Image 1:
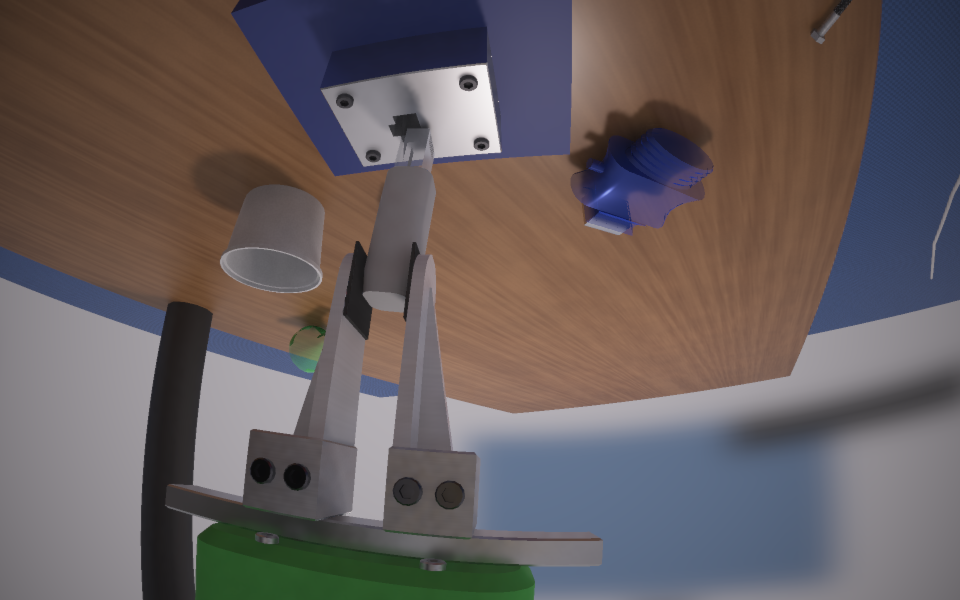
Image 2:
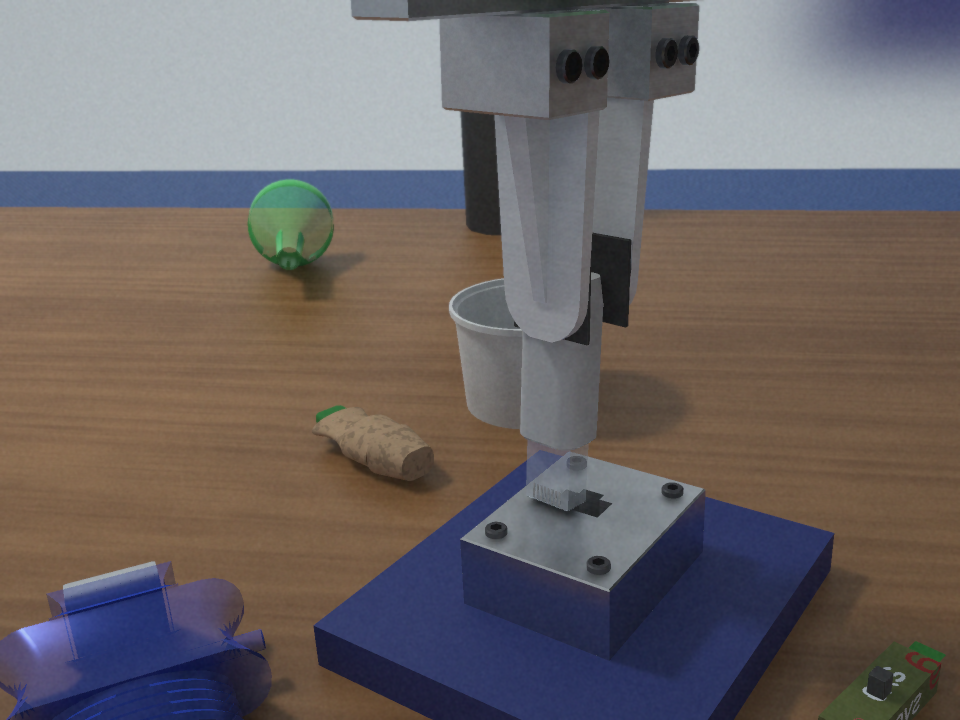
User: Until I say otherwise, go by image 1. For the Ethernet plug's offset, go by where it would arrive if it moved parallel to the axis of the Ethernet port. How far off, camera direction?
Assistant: 4.2 mm too far from the camera.

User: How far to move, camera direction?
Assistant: 4.2 mm toward the camera.

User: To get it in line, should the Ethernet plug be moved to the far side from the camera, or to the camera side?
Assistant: To the camera side, 4.2 mm.

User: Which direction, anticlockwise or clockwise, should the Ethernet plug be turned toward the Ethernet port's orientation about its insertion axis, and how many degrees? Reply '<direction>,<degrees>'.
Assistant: anticlockwise,6

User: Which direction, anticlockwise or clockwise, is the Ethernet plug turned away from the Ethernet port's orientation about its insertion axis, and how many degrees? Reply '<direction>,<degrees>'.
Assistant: clockwise,6

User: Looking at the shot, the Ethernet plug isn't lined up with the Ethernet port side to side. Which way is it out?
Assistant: Right

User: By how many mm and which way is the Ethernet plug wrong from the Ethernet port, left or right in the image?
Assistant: 3.9 mm right

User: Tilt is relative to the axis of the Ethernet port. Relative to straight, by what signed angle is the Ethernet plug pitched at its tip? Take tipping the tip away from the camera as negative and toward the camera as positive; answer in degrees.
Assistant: +2°

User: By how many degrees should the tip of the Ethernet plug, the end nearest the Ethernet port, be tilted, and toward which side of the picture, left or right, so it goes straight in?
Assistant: 5° to the left

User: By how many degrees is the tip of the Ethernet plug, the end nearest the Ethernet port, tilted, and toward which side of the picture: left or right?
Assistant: 5° to the right

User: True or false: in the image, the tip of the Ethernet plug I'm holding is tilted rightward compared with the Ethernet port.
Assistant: True
